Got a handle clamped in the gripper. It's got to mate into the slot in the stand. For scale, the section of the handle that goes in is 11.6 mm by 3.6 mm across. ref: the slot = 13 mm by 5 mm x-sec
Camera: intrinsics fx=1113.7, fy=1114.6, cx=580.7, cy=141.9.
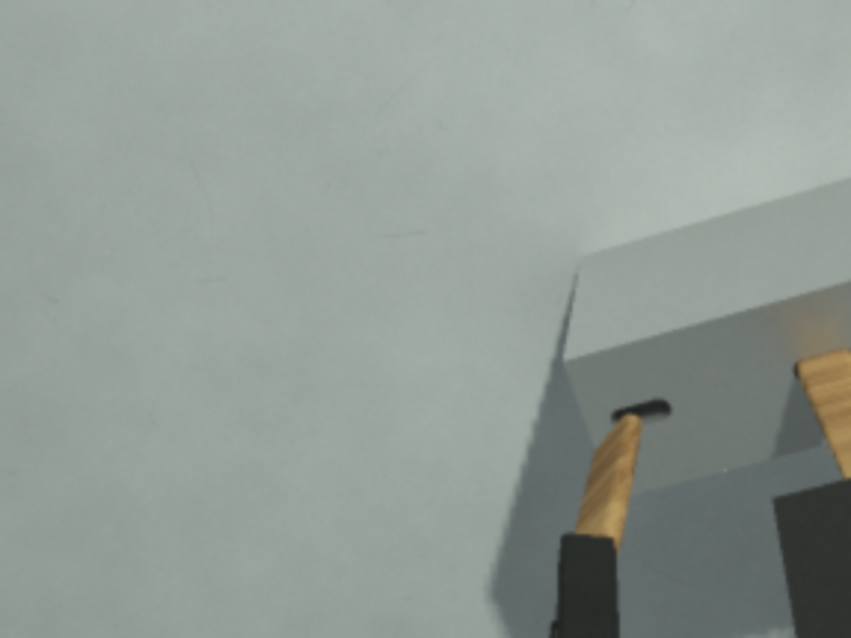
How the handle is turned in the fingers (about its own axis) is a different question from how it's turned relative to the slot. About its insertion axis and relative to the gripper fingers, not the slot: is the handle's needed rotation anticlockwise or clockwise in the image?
anticlockwise
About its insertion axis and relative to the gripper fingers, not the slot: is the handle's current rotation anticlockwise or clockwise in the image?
clockwise
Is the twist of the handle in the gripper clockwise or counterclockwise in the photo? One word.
clockwise
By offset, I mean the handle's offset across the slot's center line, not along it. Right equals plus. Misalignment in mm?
-3.8 mm
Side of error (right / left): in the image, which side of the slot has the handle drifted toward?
Left
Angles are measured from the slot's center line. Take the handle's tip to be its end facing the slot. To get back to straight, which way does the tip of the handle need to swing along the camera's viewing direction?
Toward the camera
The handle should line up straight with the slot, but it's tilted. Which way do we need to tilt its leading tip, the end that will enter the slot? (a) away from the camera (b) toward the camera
b
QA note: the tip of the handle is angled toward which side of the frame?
Right
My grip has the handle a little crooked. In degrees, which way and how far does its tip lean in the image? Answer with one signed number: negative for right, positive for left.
-4°
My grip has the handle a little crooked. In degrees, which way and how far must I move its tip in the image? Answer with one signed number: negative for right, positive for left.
4°
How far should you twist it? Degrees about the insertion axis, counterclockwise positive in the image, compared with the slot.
-34
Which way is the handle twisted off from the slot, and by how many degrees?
Counterclockwise, 34°
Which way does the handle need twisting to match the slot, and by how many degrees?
Clockwise, 34°
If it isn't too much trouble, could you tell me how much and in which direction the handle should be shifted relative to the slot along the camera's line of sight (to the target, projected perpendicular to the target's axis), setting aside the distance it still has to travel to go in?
12.1 mm away from the camera
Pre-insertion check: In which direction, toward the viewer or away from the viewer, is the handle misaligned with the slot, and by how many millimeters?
Toward the viewer, 12.1 mm
